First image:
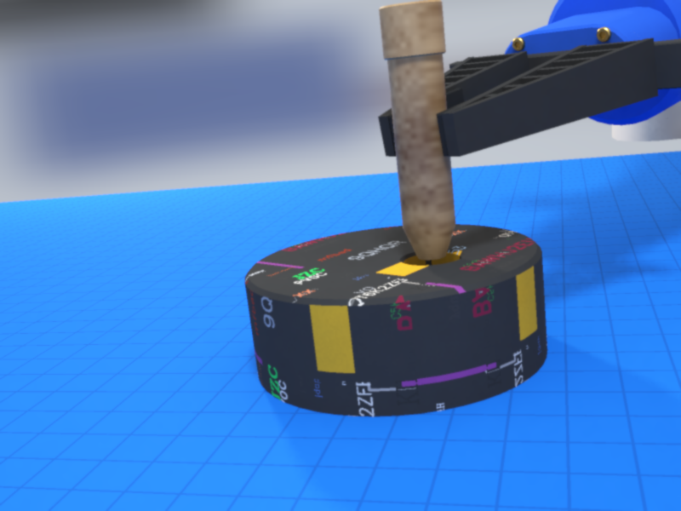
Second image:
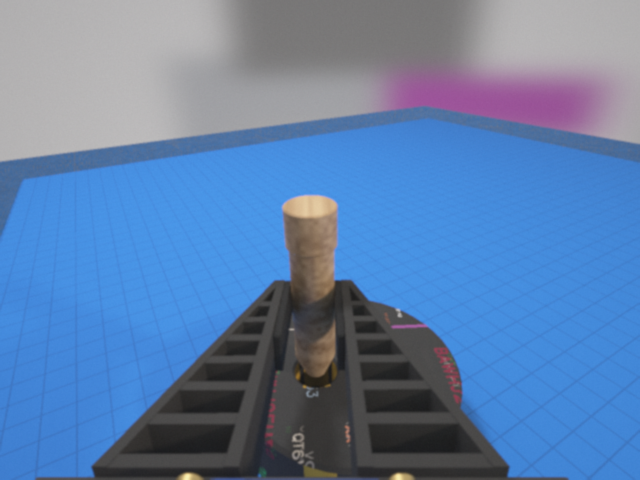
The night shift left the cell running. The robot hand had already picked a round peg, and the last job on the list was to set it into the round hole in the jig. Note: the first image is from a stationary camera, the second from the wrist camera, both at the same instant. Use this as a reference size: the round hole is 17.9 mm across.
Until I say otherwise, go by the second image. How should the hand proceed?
It's lined up and straight, so push it straight in.
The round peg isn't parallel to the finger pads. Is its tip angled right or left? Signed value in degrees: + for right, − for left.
0.0
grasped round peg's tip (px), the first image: [431, 256]
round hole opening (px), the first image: [431, 256]
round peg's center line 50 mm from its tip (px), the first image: [417, 92]
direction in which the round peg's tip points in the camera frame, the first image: [0.11, 0.97, 0.23]
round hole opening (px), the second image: [315, 369]
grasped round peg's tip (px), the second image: [315, 369]
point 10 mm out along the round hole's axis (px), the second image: [315, 351]
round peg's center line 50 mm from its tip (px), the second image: [312, 269]
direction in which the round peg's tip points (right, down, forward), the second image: [0.02, 0.88, 0.48]
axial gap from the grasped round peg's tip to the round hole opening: 0.2 mm
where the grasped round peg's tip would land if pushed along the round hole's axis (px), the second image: [315, 369]
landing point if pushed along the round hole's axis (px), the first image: [431, 256]
